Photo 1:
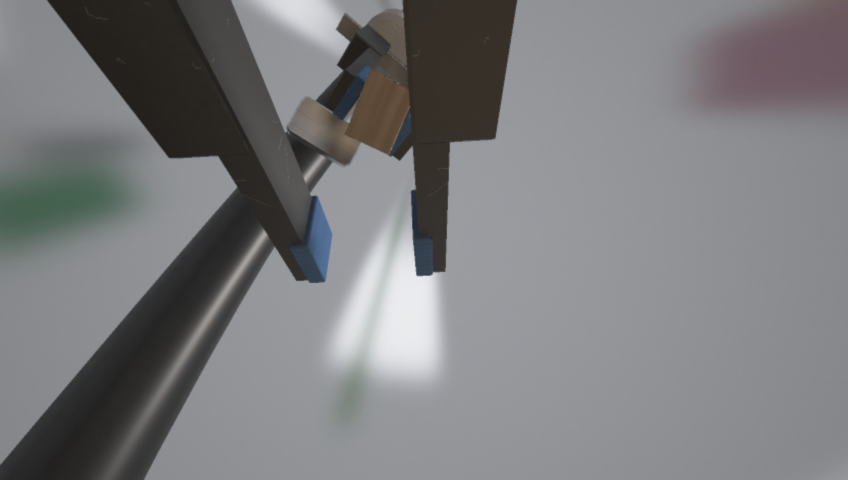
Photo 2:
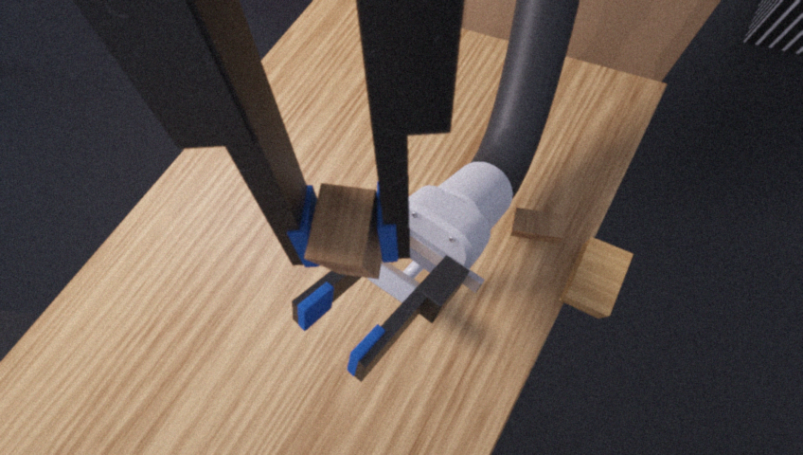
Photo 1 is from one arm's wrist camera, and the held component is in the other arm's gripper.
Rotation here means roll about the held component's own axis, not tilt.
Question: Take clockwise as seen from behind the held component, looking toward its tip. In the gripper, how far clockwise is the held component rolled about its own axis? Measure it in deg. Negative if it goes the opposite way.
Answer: 12
